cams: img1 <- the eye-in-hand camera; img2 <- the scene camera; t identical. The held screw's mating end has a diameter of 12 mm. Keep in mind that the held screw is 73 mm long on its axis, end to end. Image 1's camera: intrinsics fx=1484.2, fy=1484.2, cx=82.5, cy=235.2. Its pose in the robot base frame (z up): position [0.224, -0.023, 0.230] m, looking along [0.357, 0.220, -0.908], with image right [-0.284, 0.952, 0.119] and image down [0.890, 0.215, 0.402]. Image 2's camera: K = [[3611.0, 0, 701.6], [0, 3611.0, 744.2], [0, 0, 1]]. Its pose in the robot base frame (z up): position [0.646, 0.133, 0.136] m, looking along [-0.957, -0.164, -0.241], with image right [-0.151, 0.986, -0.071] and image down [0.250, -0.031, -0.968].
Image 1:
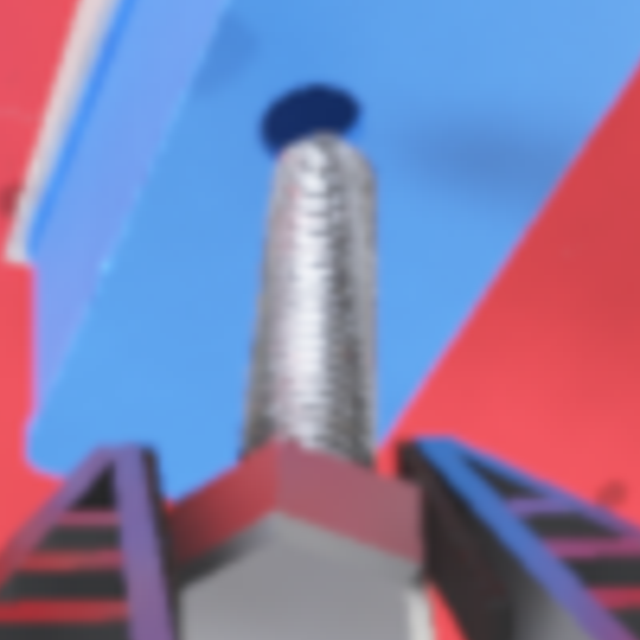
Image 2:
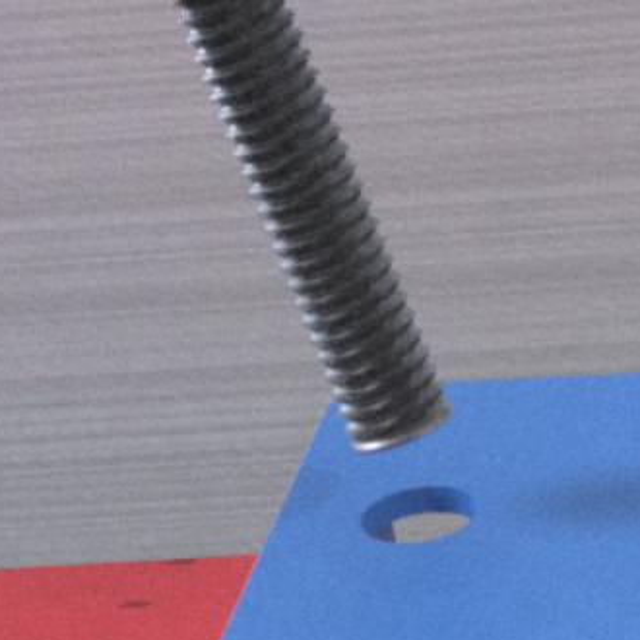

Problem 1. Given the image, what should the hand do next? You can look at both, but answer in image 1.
Tilt the held screw's rear end 7 deg right and 14 deg away from the camera, pivoting on its leading end. Then guide it straight in.
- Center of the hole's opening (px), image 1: (311, 128)
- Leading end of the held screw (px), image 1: (324, 181)
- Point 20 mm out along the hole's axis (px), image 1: (338, 238)
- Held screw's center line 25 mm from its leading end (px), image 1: (317, 293)
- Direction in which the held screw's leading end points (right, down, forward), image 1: [0.17, -0.48, 0.86]
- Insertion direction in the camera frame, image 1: [-0.03, -0.66, 0.75]
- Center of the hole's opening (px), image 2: (418, 514)
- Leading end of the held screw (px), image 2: (403, 431)
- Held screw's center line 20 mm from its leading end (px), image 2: (335, 260)
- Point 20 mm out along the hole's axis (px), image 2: (389, 349)
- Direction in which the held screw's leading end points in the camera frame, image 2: [0.33, 0.87, 0.35]
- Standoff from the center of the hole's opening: 10.1 mm
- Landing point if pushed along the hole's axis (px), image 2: (418, 514)
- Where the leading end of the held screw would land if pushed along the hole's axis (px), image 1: (311, 127)
